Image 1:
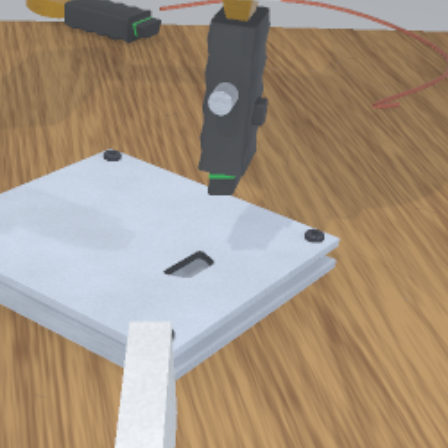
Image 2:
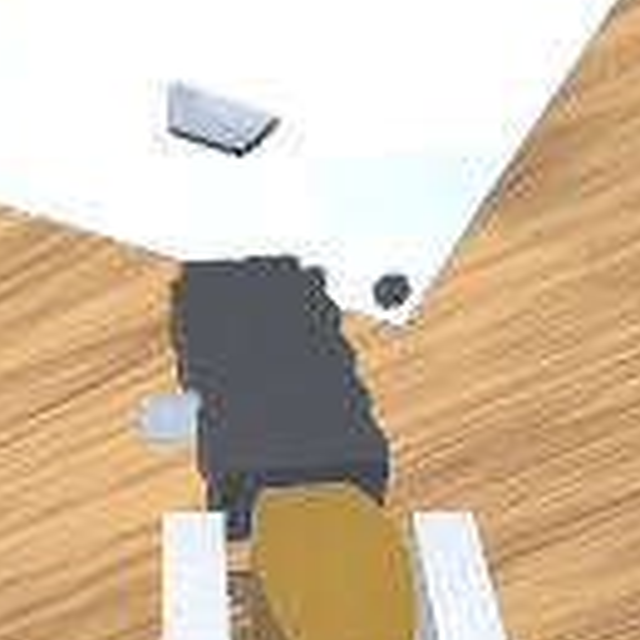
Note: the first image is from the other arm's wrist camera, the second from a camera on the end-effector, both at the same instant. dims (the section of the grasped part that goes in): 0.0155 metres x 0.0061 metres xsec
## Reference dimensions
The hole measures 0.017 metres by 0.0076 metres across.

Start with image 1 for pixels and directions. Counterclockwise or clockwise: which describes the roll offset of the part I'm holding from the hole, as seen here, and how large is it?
Counterclockwise, 23°.
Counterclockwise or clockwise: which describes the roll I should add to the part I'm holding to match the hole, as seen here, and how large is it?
Clockwise, 23°.
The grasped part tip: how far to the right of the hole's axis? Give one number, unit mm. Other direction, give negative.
7
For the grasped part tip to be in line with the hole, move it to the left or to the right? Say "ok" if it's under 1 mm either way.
Left
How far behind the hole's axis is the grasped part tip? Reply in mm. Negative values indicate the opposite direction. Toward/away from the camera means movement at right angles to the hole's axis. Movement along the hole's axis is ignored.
-2
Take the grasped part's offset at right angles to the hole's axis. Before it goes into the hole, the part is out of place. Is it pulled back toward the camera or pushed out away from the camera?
Pulled back
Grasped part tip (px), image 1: (225, 185)
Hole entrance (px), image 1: (191, 265)
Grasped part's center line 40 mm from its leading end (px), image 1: (240, 24)
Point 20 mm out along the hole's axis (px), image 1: (196, 198)
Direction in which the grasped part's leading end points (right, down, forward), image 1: [-0.09, 0.80, 0.59]
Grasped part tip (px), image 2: (237, 276)
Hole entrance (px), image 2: (216, 122)
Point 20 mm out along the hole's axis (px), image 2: (241, 201)
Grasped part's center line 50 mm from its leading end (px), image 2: (317, 552)
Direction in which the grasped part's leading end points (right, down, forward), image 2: [-0.12, -0.73, 0.67]
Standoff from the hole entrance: 26 mm
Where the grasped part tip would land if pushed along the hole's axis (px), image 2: (207, 172)
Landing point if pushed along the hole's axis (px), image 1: (217, 272)
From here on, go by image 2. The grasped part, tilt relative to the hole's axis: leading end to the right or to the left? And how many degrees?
0°
